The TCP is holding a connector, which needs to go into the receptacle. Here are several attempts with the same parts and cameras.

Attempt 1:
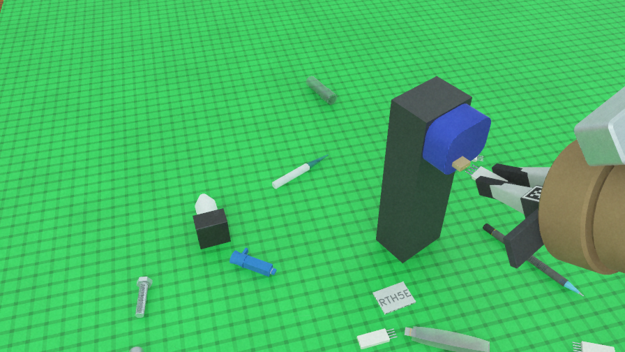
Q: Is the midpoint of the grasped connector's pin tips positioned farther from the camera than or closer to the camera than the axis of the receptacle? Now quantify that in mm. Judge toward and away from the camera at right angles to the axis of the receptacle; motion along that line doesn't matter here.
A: farther, 1 mm

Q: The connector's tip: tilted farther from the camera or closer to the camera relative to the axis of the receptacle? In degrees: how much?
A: farther, 10 degrees
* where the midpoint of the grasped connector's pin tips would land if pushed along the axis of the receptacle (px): [466, 166]
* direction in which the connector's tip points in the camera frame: [-0.55, -0.43, 0.71]

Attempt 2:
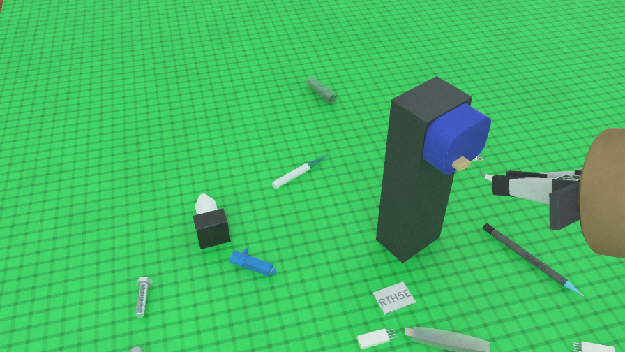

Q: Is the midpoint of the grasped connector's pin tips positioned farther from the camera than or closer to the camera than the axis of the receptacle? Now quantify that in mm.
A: farther, 6 mm

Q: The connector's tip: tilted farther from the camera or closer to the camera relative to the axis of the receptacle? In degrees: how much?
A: farther, 15 degrees
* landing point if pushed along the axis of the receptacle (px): [469, 165]
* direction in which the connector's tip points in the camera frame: [-0.54, -0.33, 0.77]

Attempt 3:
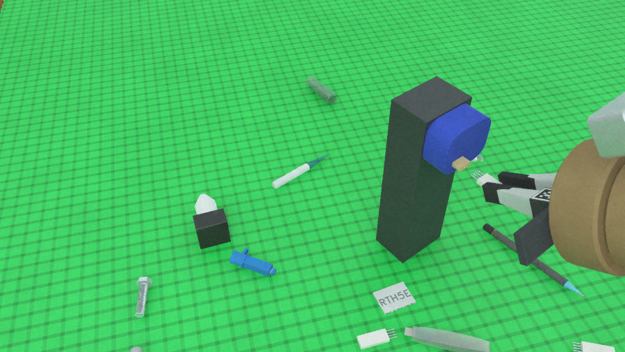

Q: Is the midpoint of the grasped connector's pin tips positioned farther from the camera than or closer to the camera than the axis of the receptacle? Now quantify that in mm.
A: 0 mm

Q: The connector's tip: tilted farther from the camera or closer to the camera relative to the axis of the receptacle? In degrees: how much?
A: 0 degrees
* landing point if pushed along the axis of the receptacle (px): [465, 166]
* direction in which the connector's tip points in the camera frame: [-0.62, -0.54, 0.57]

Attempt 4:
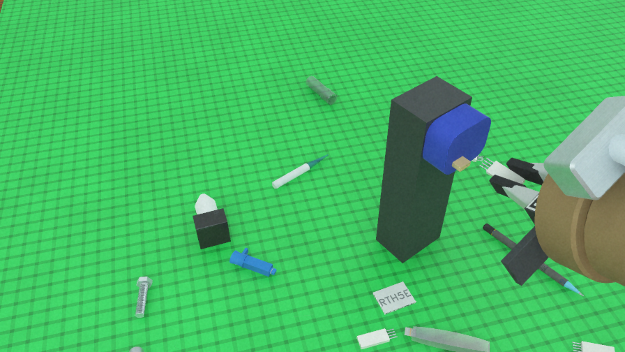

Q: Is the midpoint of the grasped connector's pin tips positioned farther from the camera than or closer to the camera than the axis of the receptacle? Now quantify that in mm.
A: closer, 4 mm

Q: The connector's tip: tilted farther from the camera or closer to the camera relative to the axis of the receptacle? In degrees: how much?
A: closer, 1 degree
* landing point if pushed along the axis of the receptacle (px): [472, 154]
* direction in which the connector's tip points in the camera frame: [-0.63, -0.54, 0.56]
